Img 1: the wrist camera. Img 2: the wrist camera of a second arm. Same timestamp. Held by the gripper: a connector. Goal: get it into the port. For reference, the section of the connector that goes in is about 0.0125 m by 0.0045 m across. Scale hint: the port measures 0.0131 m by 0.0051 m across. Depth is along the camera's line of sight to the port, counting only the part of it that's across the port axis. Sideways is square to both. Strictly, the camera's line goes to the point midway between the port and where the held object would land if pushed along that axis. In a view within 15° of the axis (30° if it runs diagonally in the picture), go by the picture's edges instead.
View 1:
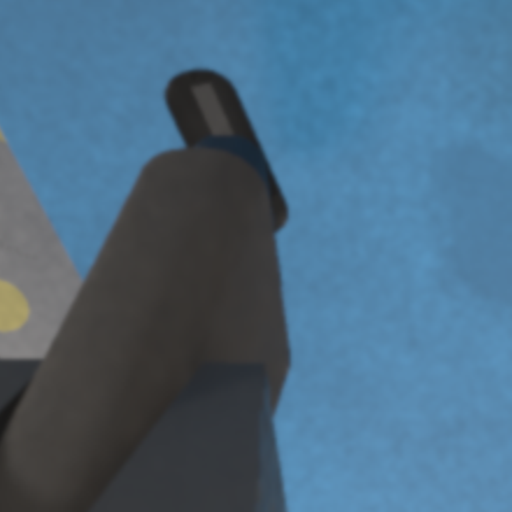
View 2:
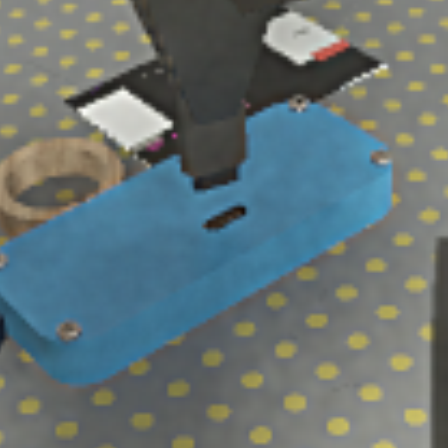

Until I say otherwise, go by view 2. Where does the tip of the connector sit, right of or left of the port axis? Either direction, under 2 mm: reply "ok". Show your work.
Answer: Tip at [216, 182], port at [225, 218]
Gap along the axis ≈ 9.8 mm
Pushed straight in, it lands at [219, 212]
Its miss has a component of 6.0 px left
Scale that way ≈ 3.88 px/mm
Offset = 6.0 / 3.88 = 1.5 mm
Final answer: ok

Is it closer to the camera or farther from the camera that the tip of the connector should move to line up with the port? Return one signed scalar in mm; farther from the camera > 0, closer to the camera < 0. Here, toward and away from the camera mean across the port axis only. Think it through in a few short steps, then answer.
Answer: View 2: tip at [216, 182], port at [225, 218]
View 1: tip at [239, 221], port at [228, 156]
Let g be the gap along the axis, d the offset away from view 2's camera, and s the offset to the right in view 2
s ≈ -1.5 mm
In view 2 it looks 9.2 mm out along the axis: 0.78 g + 0.63 d = 9.2
In view 1 it looks 2.2 mm across the axis (right is positive): 0.99 d + 0.16 s = 2.2
Solving: g = 9.8 mm, d = 2.5 mm
Final answer: -2.5

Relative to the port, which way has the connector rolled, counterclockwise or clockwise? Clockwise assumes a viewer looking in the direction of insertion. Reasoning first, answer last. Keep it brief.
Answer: Across its tip, its midline runs from [193, 189] to [238, 175]
Matched to the port, that would run from [196, 192] to [235, 172]
So it's rolled about 15° clockwise
Final answer: Clockwise
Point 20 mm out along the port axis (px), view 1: [156, 317]
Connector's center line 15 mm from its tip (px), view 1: [184, 355]
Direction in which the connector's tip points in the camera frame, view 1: [0.02, -0.62, 0.79]
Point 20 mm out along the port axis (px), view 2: [219, 155]
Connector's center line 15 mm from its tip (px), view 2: [211, 134]
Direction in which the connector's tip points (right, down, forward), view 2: [0.01, 0.73, 0.68]
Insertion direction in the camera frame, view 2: [0.01, 0.73, 0.68]
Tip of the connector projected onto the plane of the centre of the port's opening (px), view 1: [269, 148]

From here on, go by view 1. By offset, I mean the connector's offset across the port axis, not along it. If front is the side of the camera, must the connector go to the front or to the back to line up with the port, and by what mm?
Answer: To the back, 1.9 mm.

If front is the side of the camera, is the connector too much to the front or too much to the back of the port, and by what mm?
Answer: Too much to the front, 1.9 mm.
